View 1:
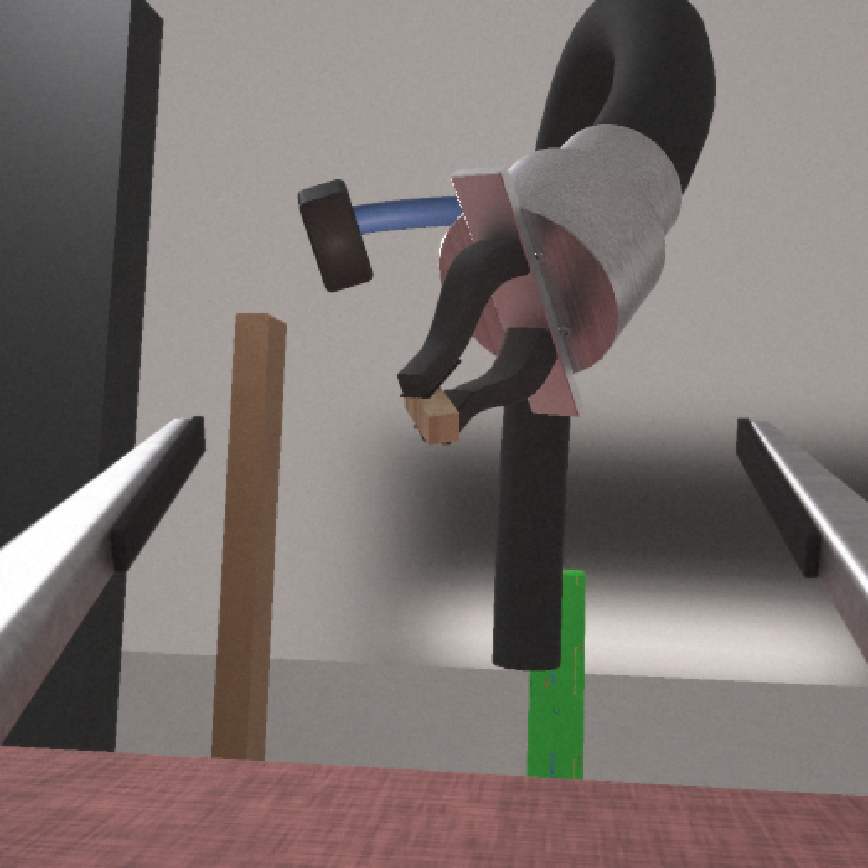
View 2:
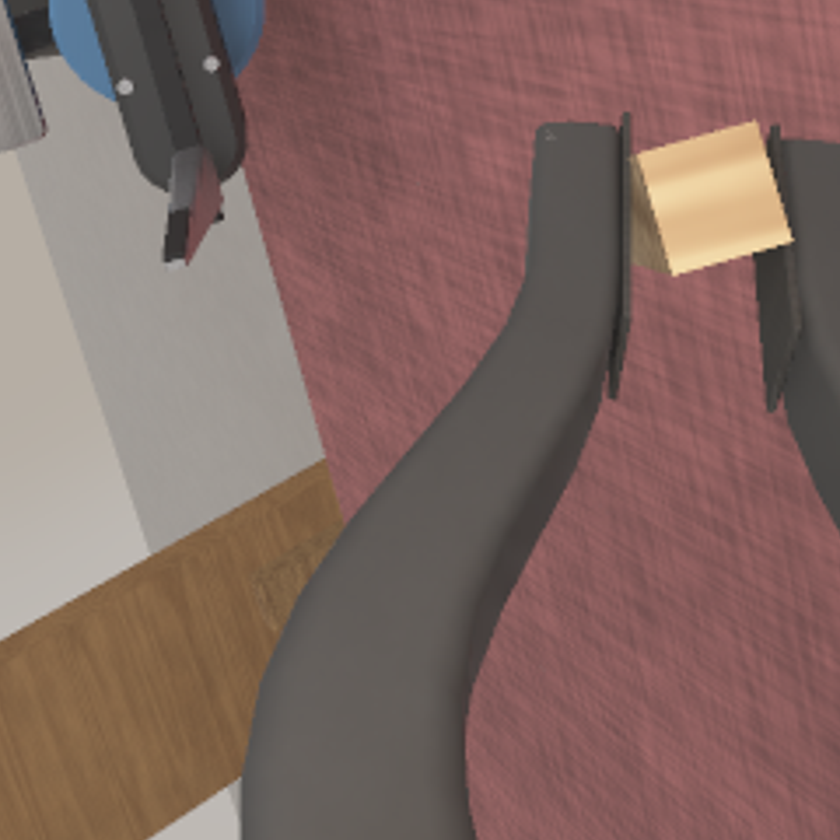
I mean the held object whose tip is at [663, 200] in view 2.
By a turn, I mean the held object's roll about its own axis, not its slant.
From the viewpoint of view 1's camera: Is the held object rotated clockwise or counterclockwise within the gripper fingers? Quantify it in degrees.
clockwise, 20°

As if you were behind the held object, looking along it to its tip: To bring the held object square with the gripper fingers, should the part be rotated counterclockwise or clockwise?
clockwise

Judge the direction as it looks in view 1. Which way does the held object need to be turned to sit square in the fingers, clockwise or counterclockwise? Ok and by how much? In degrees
counterclockwise, 20°
